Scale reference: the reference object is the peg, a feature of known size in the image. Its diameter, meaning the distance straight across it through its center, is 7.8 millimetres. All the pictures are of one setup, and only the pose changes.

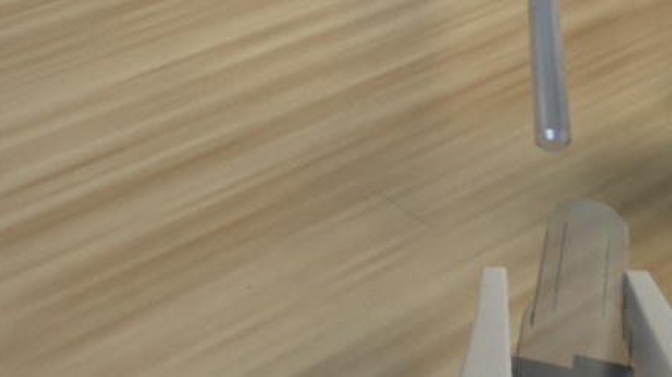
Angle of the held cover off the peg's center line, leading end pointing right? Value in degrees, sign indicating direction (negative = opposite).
10
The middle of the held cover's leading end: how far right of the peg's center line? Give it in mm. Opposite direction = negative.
5.2
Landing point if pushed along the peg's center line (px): (579, 145)
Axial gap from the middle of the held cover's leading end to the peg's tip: 18.0 mm

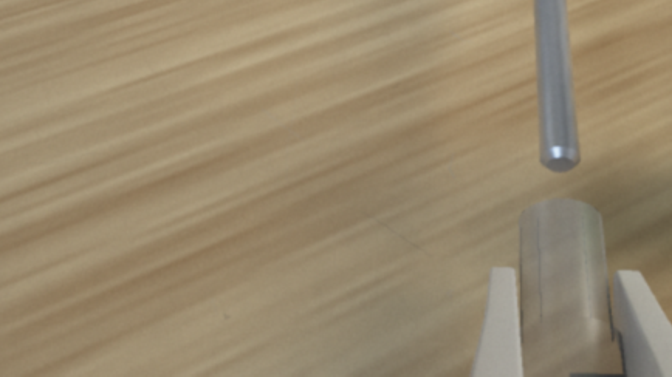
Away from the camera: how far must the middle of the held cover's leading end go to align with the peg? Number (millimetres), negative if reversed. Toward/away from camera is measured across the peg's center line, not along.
-6.0
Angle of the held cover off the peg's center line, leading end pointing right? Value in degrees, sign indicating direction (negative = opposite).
0
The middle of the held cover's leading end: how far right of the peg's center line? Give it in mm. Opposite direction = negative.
-0.7
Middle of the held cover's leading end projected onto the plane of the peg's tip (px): (557, 182)
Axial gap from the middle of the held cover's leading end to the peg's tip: 7.8 mm

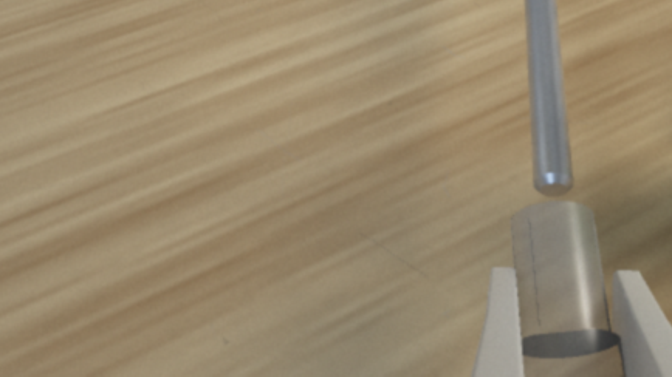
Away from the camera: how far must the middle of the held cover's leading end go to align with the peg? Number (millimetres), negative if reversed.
1.2
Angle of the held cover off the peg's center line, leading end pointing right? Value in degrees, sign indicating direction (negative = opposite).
-3
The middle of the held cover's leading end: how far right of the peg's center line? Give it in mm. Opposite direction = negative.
-0.8
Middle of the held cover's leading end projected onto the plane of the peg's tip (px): (549, 187)
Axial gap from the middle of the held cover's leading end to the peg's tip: 6.2 mm

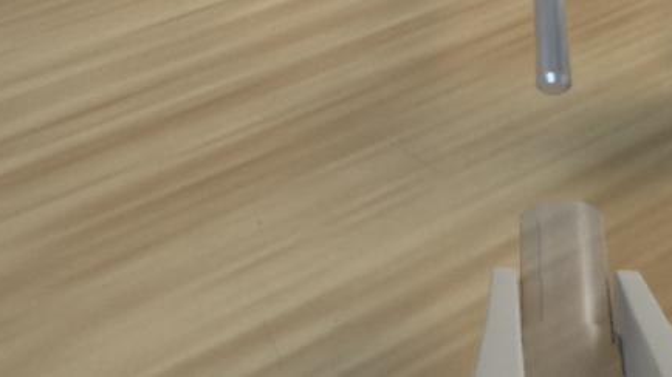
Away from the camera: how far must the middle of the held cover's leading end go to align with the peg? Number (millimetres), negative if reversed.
0.0
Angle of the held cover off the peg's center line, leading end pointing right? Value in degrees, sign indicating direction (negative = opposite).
0
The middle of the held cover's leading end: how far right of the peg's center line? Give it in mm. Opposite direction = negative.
0.0
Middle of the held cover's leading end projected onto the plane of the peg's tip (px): (554, 88)
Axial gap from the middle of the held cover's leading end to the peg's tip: 28.9 mm

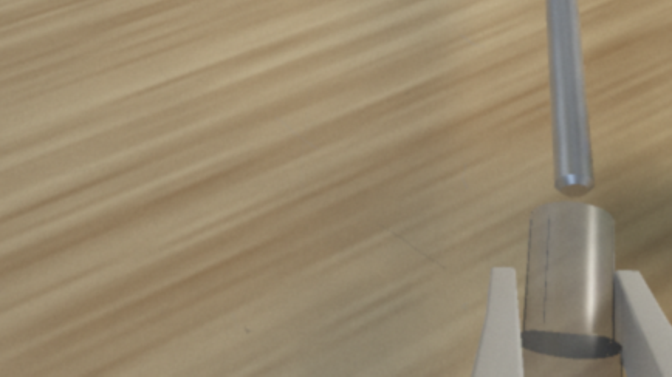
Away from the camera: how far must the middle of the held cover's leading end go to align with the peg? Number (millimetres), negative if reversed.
1.4
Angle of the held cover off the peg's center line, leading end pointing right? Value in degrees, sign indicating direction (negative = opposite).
5
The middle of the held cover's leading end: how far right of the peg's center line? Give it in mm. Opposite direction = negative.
-0.9
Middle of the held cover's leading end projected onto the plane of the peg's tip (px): (569, 187)
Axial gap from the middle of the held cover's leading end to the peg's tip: 6.1 mm

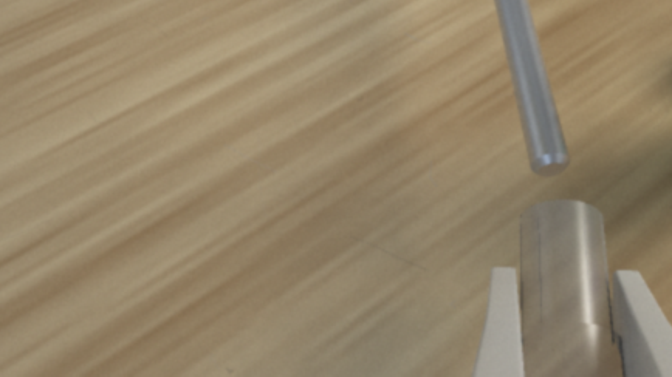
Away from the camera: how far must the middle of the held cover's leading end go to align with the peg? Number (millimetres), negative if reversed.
-2.5
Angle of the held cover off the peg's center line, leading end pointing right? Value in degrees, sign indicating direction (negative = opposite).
10
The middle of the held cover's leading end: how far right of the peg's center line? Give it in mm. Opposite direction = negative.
-0.5
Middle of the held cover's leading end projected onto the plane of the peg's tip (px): (550, 176)
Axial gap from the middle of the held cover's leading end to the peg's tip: 8.6 mm

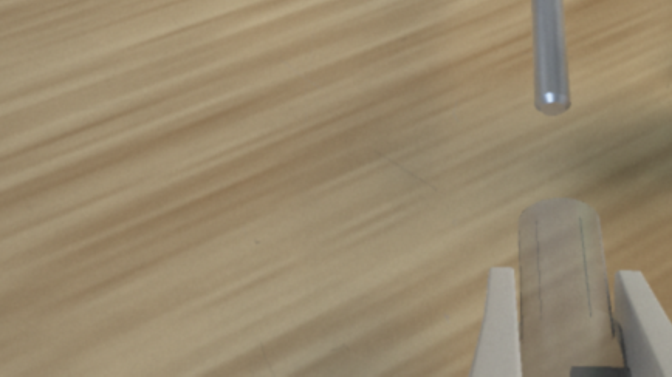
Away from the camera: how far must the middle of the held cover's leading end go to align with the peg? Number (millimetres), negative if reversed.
0.1
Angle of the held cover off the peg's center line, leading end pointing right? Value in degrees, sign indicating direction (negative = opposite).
-1
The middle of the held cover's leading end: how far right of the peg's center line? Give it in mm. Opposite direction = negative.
0.0
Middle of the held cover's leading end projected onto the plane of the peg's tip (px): (552, 108)
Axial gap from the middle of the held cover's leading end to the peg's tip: 25.1 mm

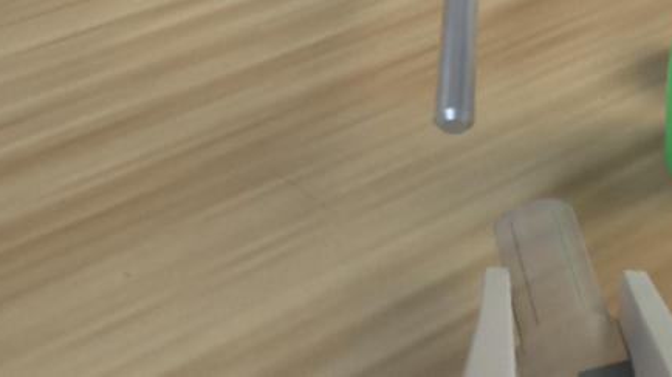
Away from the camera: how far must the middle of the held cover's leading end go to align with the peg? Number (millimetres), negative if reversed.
-11.7
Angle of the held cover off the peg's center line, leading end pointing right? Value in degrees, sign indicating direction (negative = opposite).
-14
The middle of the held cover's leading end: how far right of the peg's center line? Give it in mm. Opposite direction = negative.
15.0
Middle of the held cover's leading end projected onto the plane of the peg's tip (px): (531, 161)
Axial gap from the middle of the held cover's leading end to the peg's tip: 12.3 mm
